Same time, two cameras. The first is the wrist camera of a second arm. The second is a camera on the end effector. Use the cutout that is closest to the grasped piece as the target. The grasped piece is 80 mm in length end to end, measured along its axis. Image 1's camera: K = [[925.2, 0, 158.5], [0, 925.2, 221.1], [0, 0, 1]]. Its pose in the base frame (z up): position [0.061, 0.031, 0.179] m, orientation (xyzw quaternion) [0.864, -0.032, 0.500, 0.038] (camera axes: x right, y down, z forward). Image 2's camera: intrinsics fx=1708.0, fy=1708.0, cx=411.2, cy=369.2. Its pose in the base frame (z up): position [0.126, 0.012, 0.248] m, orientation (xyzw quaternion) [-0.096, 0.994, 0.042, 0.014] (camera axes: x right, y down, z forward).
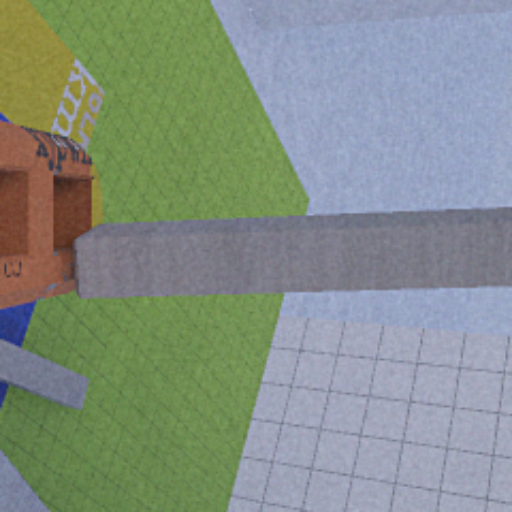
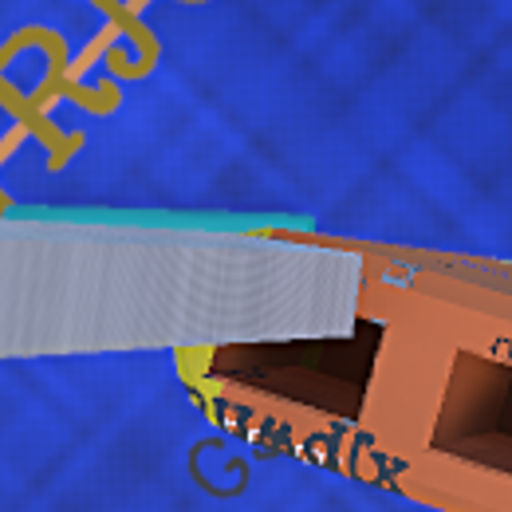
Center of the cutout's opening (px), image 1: x=76, y=213
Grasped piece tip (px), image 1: x=85, y=259
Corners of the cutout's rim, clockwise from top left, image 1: x=55, y=174, x=95, y=179, x=95, y=248, x=54, y=252
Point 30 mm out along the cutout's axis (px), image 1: x=387, y=215
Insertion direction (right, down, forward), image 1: [-0.97, -0.01, 0.25]
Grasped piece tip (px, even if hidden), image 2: x=293, y=283
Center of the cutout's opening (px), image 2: x=293, y=349
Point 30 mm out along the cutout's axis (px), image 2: x=92, y=357
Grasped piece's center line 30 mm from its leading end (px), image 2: x=46, y=282
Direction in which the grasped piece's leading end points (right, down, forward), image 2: [0.39, -0.04, 0.92]
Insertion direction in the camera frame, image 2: [0.30, -0.03, 0.95]
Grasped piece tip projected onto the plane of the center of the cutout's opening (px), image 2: x=297, y=283
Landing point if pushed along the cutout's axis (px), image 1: x=79, y=259
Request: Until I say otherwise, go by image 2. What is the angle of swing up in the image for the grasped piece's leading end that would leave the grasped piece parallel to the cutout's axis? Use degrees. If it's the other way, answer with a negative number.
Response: -1
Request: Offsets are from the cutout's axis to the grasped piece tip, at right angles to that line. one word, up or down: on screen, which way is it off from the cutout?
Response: up
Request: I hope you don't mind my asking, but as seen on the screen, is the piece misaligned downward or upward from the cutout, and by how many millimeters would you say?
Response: Upward, 4.7 mm
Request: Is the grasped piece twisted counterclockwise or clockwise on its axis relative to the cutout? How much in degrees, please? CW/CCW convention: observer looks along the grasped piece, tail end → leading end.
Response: Counterclockwise, 8°
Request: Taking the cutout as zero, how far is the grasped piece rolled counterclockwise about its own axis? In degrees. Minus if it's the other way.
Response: 8
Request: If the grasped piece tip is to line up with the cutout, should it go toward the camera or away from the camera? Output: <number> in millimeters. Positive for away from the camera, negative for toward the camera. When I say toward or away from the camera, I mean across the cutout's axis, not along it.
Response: 0.3
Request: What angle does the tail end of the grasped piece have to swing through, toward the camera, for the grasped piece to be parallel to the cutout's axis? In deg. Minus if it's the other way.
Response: 5
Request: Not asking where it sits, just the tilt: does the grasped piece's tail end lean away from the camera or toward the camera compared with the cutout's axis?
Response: Away
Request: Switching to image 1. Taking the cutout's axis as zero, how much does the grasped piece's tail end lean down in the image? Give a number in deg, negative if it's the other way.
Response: -3
